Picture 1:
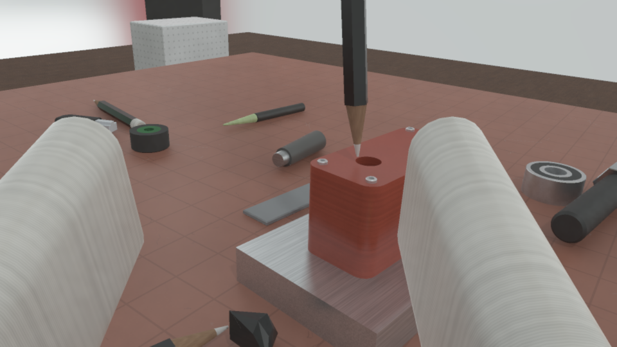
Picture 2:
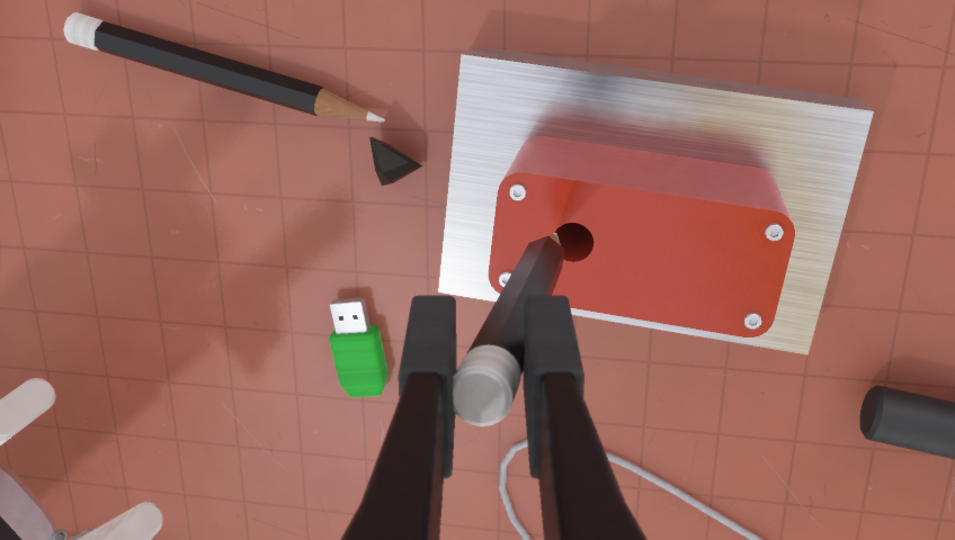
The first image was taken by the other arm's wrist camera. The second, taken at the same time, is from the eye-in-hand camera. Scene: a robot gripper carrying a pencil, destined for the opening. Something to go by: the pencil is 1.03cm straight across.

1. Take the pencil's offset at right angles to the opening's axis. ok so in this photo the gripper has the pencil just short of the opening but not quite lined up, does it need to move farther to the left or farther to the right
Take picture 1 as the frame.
farther to the right

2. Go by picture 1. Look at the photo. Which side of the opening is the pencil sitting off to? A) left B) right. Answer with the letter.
A

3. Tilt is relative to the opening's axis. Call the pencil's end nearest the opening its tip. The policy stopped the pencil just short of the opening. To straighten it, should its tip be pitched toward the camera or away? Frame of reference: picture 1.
Its tip should be pitched away from the camera.

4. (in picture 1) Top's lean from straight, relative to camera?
3° away from the camera.

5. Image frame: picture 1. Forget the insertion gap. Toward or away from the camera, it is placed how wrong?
Too much toward the camera

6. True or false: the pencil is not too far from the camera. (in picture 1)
True

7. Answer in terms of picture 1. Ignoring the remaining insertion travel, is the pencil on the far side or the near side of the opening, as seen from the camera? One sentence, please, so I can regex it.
It is on the near side.

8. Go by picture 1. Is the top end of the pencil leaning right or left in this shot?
Left.
